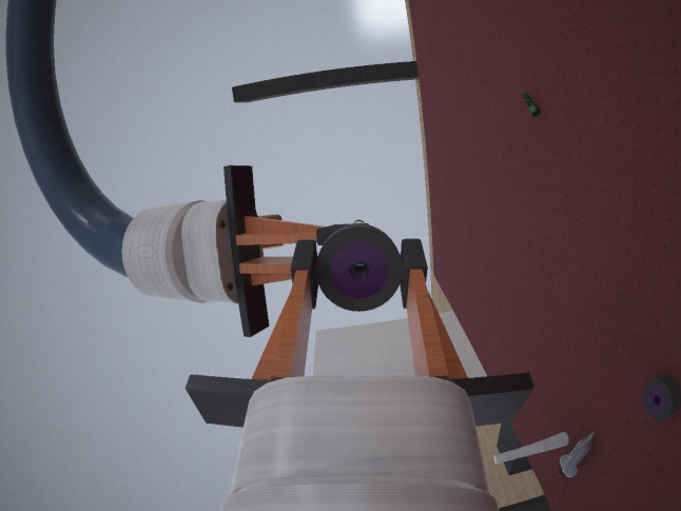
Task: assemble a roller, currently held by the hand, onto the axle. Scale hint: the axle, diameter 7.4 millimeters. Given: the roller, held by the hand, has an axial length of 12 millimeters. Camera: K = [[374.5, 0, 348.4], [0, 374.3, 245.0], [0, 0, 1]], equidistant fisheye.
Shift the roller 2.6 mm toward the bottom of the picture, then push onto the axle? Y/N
No. That move goes the wrong way. Shift the roller 2.6 mm toward the top of the picture. Then guide it straight on.
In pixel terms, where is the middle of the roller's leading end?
(359, 264)
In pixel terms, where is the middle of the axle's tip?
(359, 257)
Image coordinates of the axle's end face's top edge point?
(359, 250)
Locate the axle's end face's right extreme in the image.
(366, 257)
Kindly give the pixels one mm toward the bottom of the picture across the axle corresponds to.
2.3
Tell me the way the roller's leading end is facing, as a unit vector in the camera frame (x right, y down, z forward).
[0.02, -0.16, 0.99]
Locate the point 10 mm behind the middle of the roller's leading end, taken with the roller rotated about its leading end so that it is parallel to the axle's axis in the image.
(359, 269)
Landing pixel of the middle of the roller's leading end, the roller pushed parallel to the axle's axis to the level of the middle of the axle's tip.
(359, 263)
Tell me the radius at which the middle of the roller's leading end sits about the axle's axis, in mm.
2.6 mm
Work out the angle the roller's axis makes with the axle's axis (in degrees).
0.0°
